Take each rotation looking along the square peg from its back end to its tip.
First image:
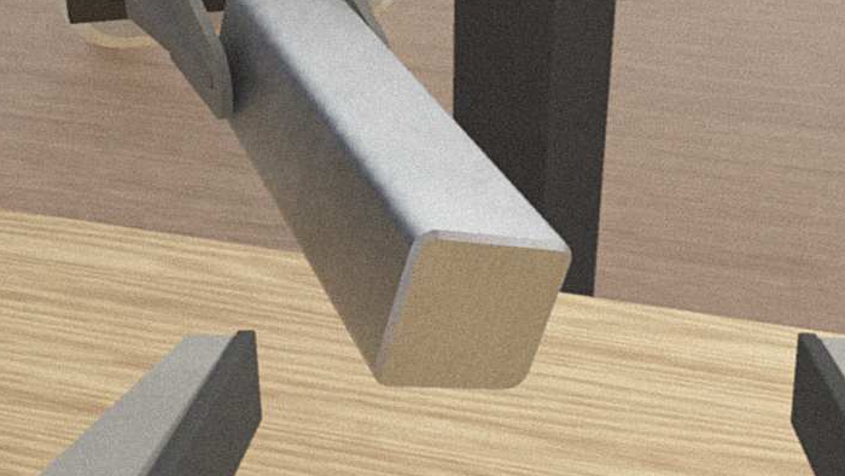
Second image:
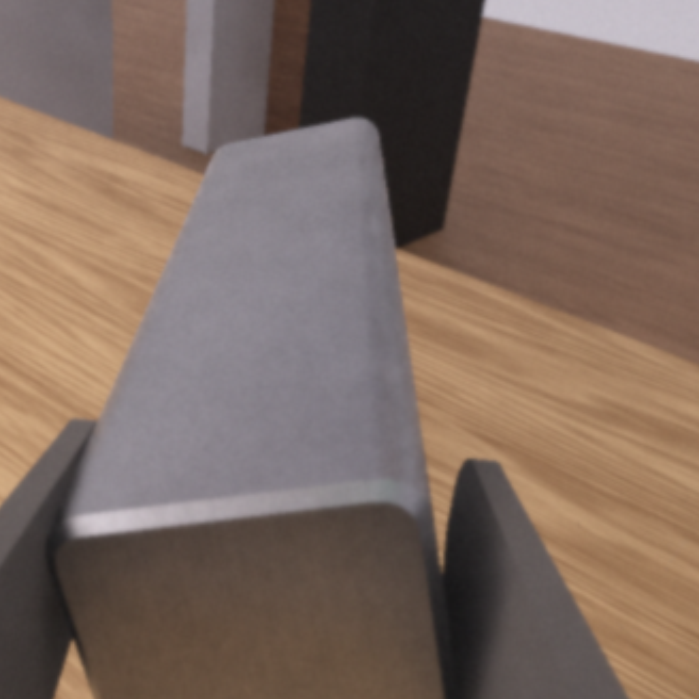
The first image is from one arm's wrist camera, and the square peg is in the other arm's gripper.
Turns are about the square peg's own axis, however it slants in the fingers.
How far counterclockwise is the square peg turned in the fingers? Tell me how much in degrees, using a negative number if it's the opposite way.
+15
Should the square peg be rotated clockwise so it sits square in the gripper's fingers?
yes
